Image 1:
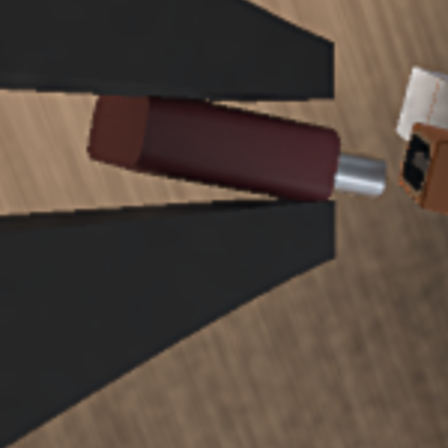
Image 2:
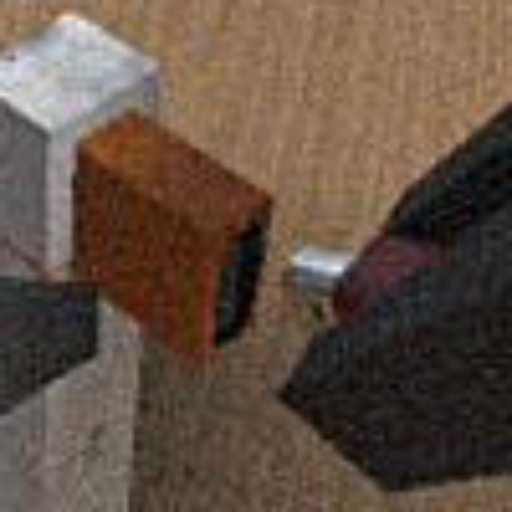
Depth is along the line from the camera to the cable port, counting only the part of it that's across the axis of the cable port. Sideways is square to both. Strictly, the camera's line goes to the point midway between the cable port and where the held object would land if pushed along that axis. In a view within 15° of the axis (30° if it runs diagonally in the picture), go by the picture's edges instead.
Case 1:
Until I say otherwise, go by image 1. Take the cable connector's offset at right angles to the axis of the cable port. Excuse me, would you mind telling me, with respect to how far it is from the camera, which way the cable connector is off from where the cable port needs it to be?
Too far from the camera

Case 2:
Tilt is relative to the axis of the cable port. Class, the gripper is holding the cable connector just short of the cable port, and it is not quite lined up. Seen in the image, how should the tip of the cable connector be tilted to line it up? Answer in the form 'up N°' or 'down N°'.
down 2°

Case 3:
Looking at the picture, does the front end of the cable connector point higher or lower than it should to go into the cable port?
higher

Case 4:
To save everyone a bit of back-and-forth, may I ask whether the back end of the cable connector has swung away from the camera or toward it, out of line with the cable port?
Toward

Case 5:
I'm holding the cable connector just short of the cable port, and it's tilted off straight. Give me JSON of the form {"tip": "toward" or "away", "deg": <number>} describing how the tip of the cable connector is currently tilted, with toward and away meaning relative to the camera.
{"tip": "away", "deg": 25}

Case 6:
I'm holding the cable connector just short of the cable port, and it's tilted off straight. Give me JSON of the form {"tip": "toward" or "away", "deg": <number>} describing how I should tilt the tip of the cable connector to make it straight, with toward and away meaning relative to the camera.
{"tip": "toward", "deg": 25}

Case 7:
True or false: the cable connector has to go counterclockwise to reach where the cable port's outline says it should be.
False.

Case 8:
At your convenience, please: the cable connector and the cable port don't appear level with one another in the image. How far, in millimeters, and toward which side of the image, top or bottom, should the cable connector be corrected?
Toward the top, 3.2 mm
